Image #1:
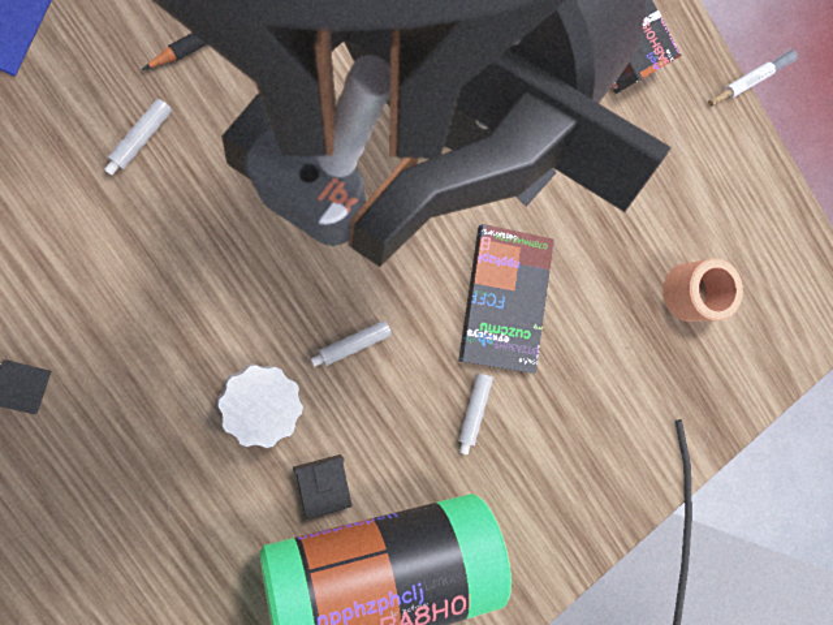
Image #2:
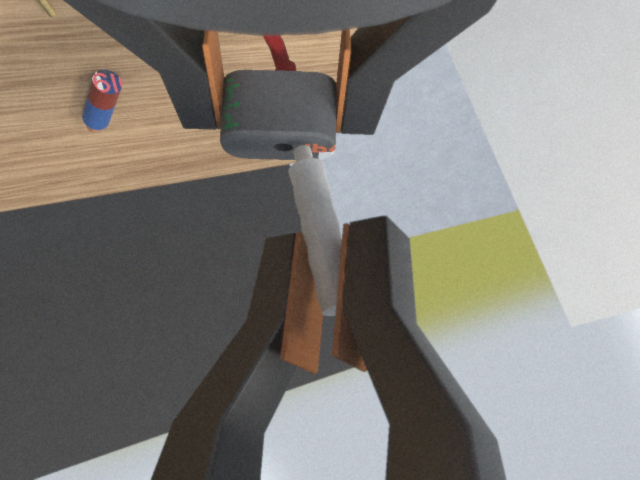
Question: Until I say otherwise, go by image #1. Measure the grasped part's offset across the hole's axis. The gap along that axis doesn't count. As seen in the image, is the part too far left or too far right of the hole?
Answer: Too far right

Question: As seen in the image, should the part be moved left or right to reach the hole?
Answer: Left

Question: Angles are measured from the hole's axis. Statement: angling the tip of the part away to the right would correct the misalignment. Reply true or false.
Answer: true

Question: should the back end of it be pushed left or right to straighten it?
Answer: left

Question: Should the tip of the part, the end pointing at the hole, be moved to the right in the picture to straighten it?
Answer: Yes
